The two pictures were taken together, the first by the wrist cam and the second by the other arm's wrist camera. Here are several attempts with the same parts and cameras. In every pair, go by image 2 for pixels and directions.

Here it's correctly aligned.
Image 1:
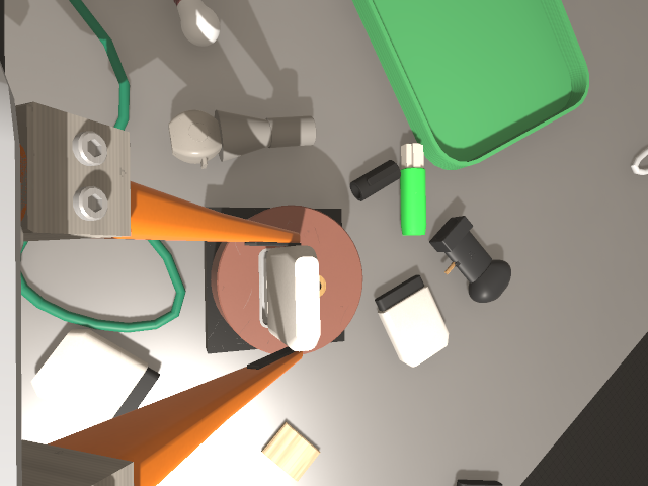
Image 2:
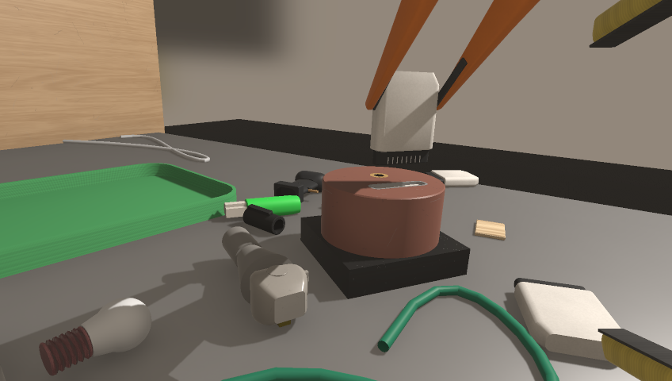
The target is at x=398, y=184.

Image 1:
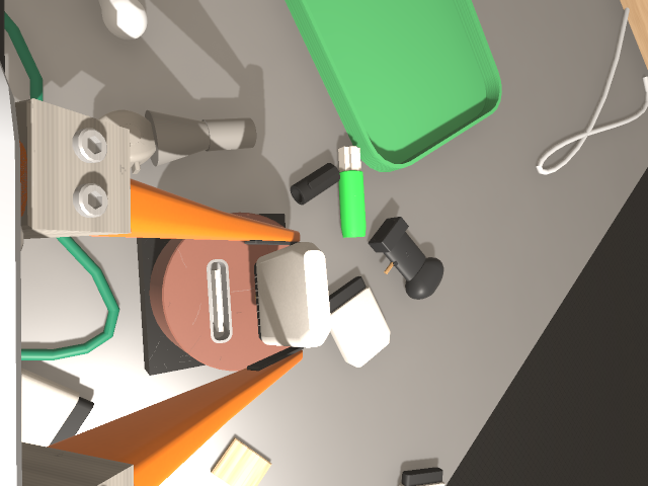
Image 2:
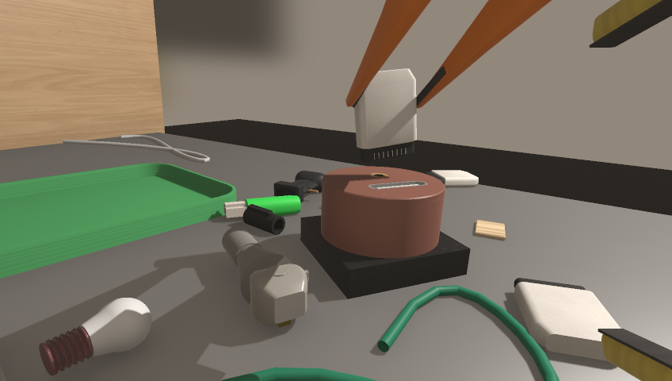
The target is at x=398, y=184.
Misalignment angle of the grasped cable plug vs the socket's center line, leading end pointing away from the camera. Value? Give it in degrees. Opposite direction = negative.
4
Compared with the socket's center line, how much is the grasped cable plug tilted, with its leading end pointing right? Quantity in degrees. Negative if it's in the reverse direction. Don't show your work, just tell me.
6
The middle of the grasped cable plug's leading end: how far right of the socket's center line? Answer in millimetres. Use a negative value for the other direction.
-7.3
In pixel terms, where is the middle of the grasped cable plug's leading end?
x=387, y=156
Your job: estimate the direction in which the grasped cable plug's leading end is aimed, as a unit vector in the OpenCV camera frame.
[0.08, 0.94, 0.33]
